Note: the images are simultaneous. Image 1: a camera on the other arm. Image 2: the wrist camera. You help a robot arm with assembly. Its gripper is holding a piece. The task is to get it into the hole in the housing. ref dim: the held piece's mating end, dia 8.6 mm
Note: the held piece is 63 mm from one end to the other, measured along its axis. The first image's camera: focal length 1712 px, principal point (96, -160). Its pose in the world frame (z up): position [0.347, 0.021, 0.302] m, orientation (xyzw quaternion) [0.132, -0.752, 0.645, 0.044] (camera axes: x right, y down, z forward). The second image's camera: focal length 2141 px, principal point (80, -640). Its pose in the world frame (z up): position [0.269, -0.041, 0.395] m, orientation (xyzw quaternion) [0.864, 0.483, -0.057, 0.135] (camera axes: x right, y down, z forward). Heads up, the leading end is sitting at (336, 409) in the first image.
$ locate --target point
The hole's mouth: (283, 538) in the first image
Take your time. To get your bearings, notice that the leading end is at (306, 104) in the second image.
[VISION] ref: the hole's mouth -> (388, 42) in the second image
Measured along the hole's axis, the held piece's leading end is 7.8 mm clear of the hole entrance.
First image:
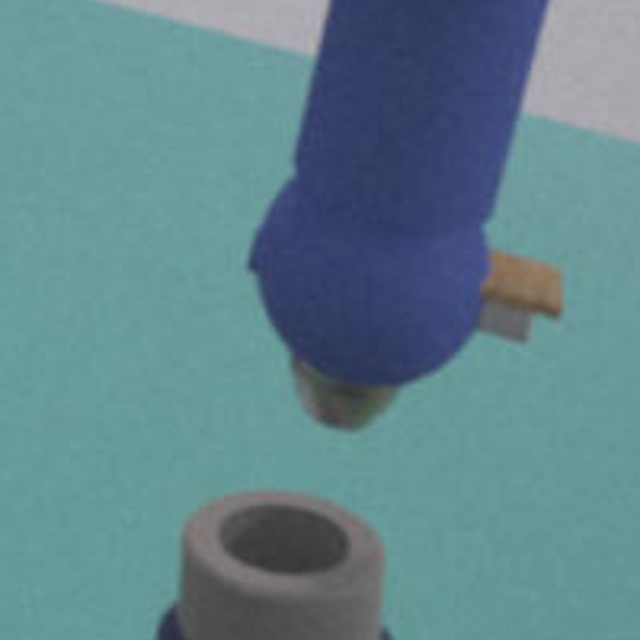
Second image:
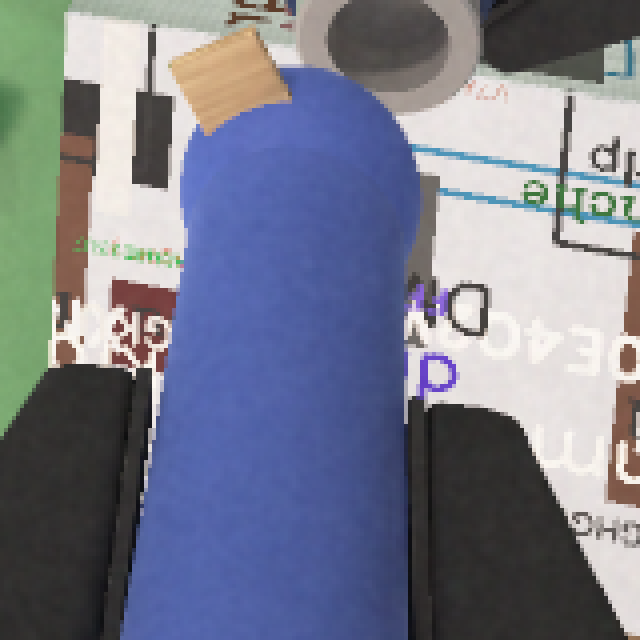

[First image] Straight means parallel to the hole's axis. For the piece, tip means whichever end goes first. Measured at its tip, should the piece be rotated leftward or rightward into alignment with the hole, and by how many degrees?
Rightward, 9°
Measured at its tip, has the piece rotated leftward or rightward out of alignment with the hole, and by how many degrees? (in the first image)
Leftward, 9°
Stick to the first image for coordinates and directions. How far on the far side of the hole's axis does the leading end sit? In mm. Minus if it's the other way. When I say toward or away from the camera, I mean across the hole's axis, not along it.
5
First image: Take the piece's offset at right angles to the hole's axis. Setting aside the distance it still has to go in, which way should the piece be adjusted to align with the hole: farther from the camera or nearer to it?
Nearer
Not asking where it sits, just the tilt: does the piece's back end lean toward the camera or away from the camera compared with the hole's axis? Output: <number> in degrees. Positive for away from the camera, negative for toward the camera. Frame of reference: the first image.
-5
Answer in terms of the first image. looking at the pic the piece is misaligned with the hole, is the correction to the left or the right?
to the left
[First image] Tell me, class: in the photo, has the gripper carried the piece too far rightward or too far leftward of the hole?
It has carried it too far rightward.
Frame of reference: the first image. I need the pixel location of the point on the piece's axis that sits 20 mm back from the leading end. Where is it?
(396, 167)
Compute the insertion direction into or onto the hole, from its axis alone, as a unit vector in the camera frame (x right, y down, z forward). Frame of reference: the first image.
[-0.04, 0.99, 0.13]
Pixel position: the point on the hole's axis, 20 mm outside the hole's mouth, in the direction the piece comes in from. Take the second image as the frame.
(389, 224)
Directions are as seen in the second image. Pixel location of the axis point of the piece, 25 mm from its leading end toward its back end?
(291, 301)
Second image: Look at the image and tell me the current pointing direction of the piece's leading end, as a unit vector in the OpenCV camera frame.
[0.14, -0.17, 0.97]
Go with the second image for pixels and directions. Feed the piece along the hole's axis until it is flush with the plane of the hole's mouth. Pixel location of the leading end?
(309, 38)
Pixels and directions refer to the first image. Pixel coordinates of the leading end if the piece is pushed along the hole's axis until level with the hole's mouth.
(329, 507)
